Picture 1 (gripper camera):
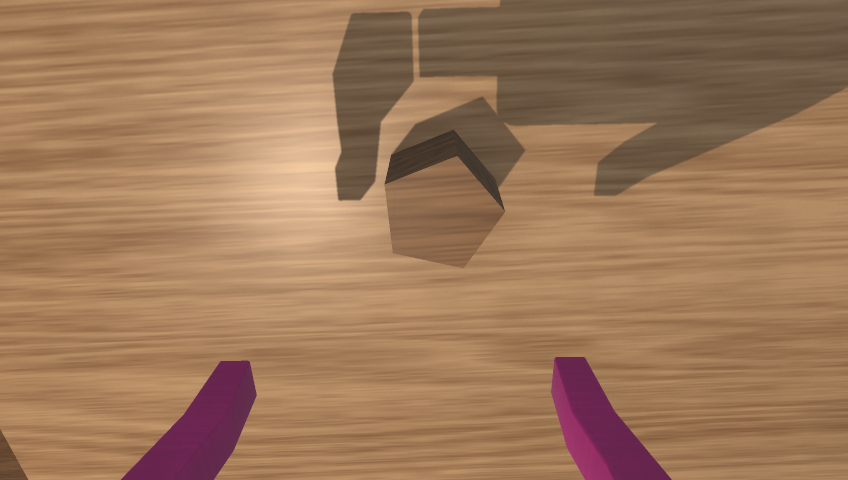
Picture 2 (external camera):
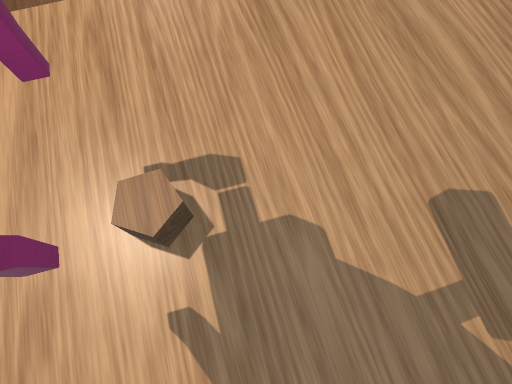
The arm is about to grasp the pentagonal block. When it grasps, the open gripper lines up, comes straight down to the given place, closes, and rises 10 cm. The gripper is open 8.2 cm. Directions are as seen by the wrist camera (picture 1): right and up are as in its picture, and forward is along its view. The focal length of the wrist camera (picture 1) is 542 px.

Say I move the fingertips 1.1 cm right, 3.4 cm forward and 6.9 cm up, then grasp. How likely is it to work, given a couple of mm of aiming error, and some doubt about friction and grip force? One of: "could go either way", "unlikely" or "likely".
unlikely

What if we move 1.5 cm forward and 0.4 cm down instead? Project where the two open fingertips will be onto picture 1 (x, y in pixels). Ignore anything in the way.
(268, 377) and (539, 375)

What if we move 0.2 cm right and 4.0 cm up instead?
(261, 234) and (560, 229)

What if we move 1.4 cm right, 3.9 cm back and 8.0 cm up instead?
(261, 33) and (669, 23)

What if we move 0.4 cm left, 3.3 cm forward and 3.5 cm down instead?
(273, 458) and (517, 456)

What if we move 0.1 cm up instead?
(253, 376) and (552, 372)

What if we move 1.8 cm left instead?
(189, 379) and (487, 375)

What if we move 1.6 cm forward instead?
(269, 365) and (540, 362)
